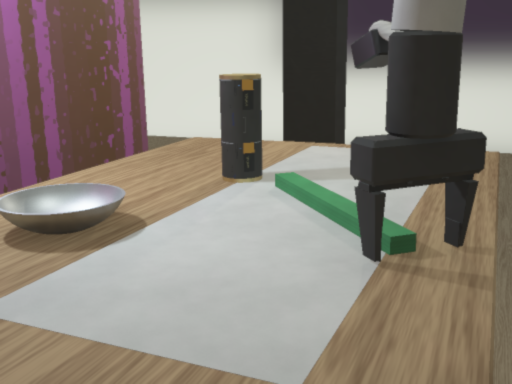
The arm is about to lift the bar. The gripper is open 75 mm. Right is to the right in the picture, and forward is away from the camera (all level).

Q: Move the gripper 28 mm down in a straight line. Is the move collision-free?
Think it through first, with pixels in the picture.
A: Path of the gripper's tip: [413, 251] to [411, 283]
Height above the table: 3 mm to -25 mm
After 4 mm, a finger hits the table at [444, 245].
Answer: No
